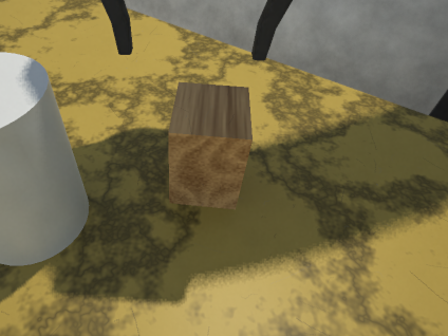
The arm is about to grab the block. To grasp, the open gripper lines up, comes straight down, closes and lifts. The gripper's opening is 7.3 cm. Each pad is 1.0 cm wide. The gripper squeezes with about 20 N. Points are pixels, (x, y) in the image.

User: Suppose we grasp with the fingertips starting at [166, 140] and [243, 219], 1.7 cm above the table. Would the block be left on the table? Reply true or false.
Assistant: true
